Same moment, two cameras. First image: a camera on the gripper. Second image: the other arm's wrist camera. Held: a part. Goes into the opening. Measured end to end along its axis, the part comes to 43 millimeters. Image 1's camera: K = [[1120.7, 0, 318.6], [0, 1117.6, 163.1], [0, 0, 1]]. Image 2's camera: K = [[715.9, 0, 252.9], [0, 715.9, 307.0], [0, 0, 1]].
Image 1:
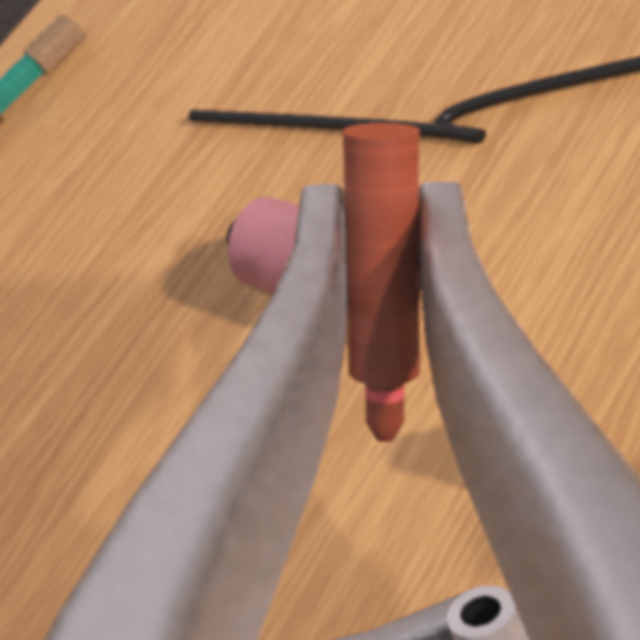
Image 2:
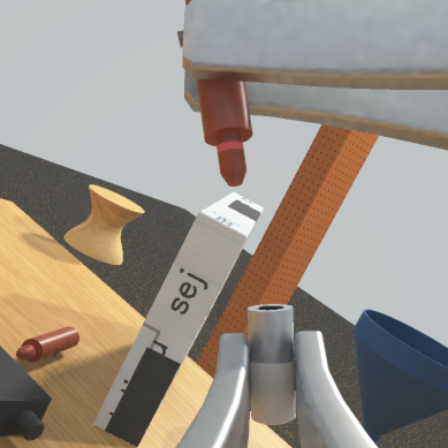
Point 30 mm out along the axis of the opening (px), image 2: (265, 161)

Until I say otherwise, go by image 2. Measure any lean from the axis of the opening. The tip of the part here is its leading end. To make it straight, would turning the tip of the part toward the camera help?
No

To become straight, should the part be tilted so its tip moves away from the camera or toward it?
It should be tilted so its tip moves away from the camera.
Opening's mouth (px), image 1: (480, 610)

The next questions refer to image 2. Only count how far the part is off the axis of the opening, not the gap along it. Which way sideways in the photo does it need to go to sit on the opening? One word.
right

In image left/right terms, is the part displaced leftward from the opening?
Yes
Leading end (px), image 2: (235, 184)

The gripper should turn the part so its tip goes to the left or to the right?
So the tip goes to the left.

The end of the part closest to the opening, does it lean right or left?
It leans right.
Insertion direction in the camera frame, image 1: [0.34, 0.90, 0.29]
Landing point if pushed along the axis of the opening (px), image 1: (442, 586)
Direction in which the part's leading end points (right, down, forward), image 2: [0.14, 0.98, -0.14]

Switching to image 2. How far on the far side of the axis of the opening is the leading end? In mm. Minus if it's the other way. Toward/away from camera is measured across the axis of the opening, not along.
-5.5
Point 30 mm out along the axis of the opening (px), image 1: (411, 427)
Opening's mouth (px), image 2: (270, 307)
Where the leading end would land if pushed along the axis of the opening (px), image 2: (240, 313)
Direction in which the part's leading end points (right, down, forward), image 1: [0.03, 0.97, 0.24]
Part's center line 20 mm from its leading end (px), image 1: (383, 298)
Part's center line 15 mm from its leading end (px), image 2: (225, 112)
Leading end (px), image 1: (385, 437)

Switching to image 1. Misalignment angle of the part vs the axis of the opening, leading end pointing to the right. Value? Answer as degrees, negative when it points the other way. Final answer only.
-18.4

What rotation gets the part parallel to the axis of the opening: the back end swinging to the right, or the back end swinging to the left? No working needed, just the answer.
Left

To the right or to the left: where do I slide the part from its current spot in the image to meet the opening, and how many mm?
To the right, 3.7 mm

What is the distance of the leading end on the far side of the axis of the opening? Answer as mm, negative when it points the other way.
7.4

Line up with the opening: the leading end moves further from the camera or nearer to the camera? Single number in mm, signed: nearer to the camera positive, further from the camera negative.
7.4
